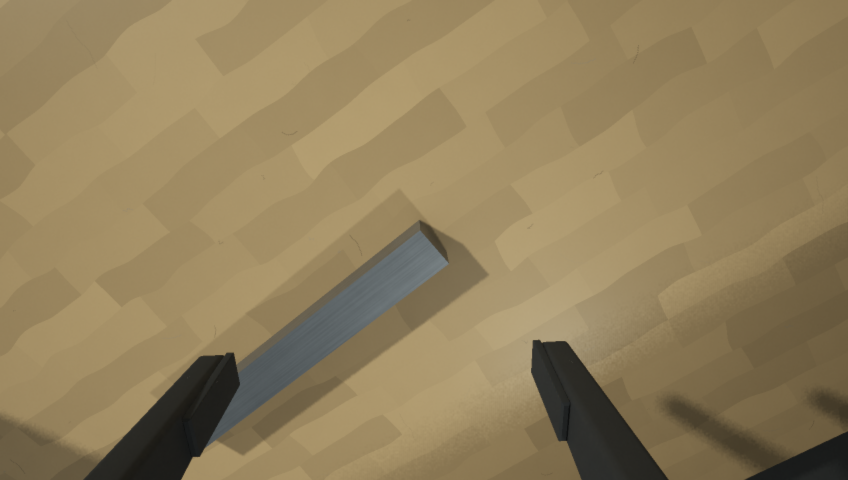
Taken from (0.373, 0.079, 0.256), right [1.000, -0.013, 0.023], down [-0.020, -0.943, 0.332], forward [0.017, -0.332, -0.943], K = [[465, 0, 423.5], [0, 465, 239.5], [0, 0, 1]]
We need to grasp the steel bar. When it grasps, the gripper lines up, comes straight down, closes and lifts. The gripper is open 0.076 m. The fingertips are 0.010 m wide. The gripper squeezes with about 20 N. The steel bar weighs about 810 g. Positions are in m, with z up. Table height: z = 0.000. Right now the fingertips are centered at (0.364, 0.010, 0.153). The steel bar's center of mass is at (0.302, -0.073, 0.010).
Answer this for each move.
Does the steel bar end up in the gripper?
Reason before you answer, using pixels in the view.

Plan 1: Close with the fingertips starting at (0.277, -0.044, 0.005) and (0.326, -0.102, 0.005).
Open fingertips: (255, 298) and (344, 379)
Their height above the table: 0.005 m
Way in: clear.
The fingers overlap it by 0.015 m from their tips.
Width at the pads: 0.024 m
Once gripped, the pads press on it head-on.
Weight: about 810 g
Center of mass: (300, 344), 0.001 m horizontally from the middle of where it's gripped
The pads can hold that.
Answer: Yes
